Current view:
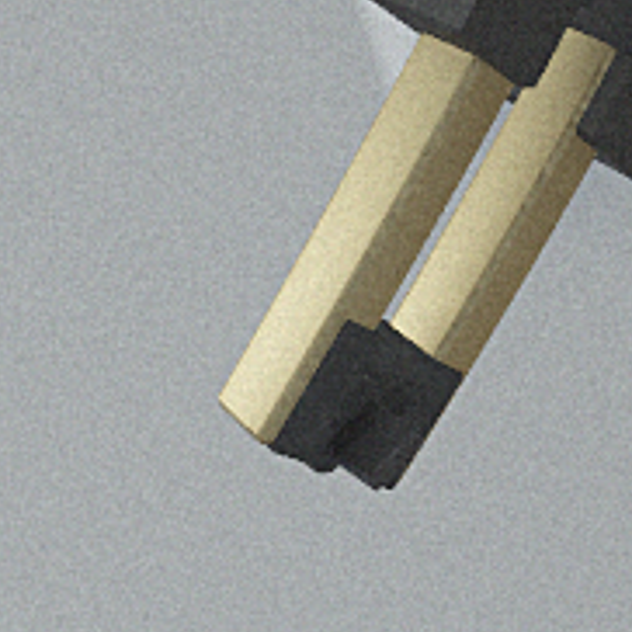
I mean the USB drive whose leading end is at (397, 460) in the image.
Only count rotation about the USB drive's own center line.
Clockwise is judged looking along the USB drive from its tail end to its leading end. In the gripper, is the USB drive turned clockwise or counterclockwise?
Counterclockwise
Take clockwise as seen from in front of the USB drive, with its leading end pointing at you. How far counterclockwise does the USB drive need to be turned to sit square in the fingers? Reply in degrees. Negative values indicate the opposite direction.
+29.6
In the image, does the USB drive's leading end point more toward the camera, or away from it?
Toward
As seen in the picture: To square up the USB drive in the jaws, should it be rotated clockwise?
No
